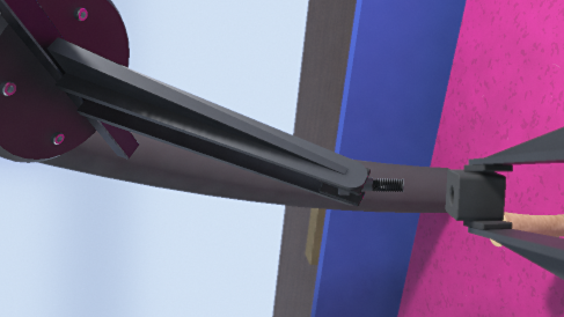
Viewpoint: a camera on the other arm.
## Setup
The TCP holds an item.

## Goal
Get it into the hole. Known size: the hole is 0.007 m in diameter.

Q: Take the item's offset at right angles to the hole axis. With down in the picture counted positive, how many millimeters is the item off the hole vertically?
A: -3.8 mm
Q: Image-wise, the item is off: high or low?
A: High
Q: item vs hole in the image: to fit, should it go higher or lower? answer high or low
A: low
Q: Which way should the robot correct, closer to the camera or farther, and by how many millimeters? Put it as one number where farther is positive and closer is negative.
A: -29.8 mm
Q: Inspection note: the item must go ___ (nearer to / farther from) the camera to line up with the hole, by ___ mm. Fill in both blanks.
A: Nearer to, 29.8 mm
